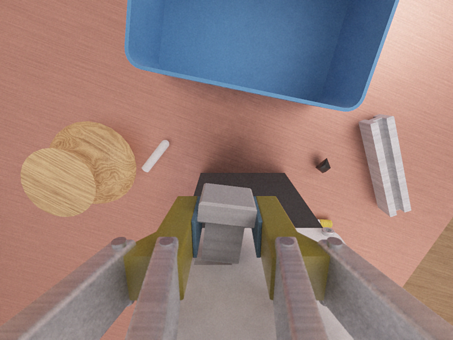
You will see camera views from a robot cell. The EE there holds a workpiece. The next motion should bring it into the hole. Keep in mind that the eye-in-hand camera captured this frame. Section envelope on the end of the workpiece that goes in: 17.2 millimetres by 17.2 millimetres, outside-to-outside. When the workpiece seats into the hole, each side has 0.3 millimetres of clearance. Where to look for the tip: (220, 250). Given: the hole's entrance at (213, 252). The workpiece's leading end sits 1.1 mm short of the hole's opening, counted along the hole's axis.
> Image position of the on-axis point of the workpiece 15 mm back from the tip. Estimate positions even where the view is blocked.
(224, 223)

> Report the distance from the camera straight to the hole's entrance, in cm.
12.7 cm

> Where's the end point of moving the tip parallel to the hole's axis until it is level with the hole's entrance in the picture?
(220, 252)

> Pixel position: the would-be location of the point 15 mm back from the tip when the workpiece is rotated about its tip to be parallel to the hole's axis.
(220, 223)

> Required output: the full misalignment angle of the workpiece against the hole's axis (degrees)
7
